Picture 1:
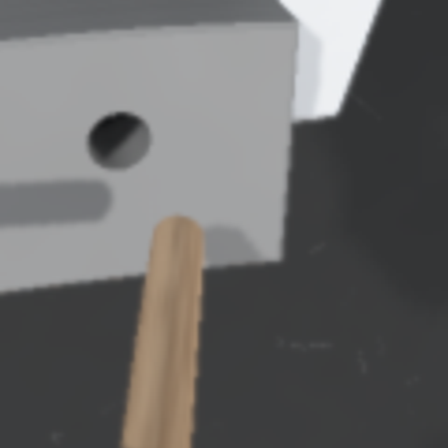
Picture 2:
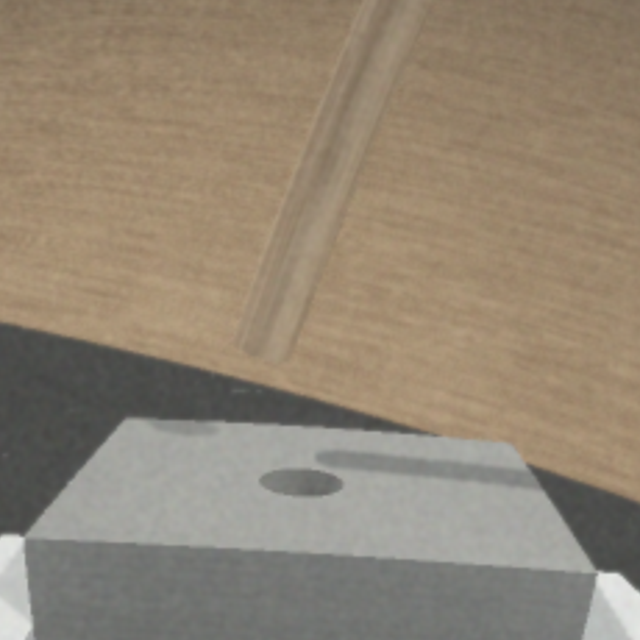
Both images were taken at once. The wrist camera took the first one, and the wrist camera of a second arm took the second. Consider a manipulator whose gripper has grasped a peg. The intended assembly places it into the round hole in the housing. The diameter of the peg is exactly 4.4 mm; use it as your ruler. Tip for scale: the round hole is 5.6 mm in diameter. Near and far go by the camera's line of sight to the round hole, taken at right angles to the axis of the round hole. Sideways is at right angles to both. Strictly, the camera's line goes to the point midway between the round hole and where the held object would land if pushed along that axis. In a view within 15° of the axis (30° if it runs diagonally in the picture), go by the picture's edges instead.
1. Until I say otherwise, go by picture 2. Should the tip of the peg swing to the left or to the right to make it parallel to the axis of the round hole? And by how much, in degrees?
15.9° right

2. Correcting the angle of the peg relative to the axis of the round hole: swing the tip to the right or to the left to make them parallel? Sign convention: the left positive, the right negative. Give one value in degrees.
-15.9

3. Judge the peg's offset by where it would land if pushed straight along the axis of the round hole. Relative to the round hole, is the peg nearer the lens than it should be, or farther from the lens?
Farther

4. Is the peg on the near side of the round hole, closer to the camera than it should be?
No
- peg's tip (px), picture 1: (178, 238)
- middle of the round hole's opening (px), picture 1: (119, 141)
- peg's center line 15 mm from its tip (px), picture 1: (167, 335)
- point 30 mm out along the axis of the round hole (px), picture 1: (205, 335)
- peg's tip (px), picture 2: (260, 351)
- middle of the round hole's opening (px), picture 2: (301, 482)
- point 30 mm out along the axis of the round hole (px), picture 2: (337, 18)
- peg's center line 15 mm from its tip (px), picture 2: (336, 150)
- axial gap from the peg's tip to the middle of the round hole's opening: 8 mm
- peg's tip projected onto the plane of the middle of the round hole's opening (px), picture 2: (256, 452)
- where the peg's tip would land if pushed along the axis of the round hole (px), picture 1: (159, 197)

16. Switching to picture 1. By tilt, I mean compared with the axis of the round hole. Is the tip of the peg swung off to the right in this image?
Yes.

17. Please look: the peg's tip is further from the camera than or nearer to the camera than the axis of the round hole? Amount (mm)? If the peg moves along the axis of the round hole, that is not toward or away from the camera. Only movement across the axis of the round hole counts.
7 mm further

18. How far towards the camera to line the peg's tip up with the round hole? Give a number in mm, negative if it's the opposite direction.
7
